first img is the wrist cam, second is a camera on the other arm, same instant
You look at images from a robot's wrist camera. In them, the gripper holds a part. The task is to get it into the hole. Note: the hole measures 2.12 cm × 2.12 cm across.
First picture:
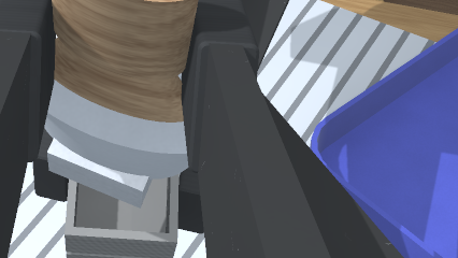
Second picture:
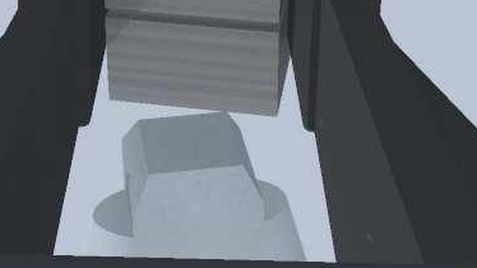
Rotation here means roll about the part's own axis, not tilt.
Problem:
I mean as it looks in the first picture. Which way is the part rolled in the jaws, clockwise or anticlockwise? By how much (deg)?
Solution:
19° clockwise

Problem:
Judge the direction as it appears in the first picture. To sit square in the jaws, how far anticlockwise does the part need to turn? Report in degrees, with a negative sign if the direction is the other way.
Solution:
19

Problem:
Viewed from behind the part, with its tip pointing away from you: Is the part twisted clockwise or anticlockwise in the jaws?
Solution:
Clockwise
